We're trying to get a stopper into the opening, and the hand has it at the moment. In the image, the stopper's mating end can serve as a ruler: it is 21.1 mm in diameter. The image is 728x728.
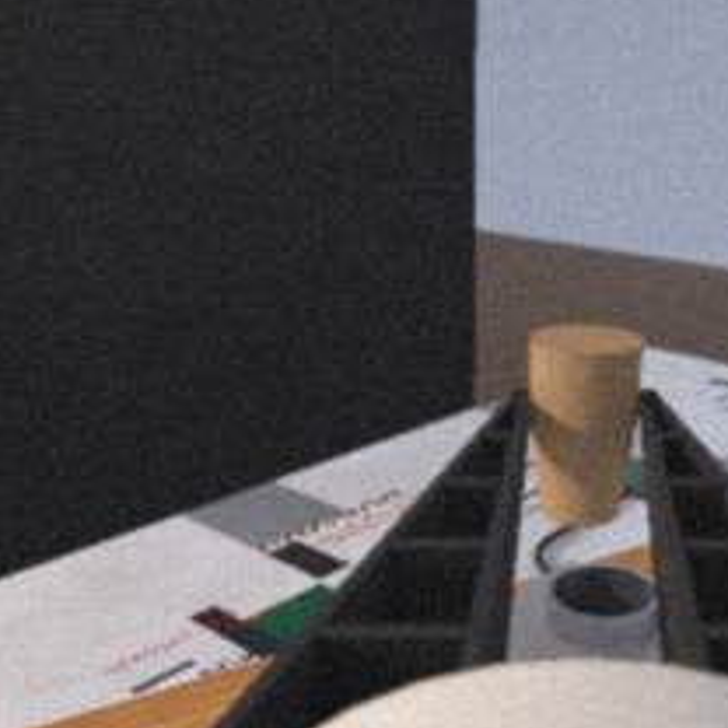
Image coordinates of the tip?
[579, 510]
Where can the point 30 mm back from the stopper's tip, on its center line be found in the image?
[585, 371]
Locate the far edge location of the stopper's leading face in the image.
[581, 494]
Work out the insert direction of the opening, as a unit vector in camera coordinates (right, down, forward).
[-0.04, 0.95, 0.31]
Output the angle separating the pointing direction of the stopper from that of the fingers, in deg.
95°
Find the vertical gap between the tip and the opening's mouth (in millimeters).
18.7 mm
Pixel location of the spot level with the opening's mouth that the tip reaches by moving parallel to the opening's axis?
[576, 591]
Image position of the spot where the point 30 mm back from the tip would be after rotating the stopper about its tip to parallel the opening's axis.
[585, 371]
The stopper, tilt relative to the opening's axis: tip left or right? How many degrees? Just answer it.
0°
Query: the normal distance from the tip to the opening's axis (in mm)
5.7 mm
